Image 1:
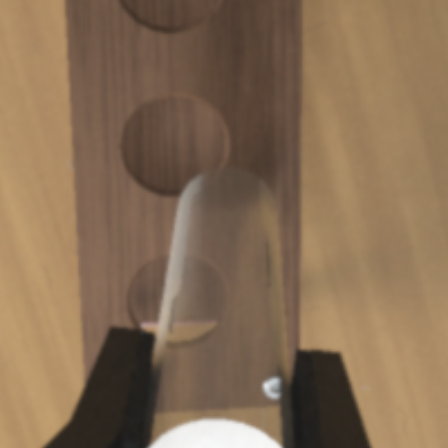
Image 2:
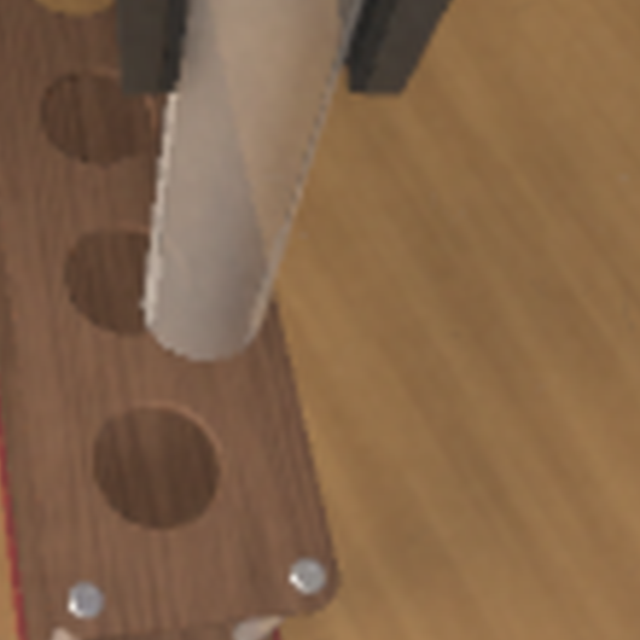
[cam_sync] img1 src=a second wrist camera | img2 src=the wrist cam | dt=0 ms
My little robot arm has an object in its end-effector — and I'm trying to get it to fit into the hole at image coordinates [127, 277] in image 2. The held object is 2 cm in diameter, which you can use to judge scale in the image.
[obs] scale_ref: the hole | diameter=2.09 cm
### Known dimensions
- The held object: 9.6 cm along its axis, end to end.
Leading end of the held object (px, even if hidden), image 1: (227, 212)
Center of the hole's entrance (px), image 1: (175, 146)
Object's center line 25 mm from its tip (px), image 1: (225, 261)
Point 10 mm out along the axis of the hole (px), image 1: (177, 161)
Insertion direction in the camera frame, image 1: [-0.10, -0.28, 0.95]
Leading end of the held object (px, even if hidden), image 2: (202, 308)
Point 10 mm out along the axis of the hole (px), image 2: (135, 250)
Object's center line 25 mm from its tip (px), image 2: (218, 234)
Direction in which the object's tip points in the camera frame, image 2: [0.00, 0.45, 0.89]
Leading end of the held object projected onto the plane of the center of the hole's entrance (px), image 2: (192, 331)
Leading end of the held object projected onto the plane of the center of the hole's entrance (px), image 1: (224, 196)
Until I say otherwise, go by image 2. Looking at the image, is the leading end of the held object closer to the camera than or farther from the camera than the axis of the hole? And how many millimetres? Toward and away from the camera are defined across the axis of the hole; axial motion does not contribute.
5.7 mm closer
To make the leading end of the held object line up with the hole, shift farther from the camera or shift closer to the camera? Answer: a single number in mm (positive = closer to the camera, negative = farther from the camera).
-5.7
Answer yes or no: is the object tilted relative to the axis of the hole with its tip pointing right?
Yes
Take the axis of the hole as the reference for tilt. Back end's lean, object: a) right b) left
b
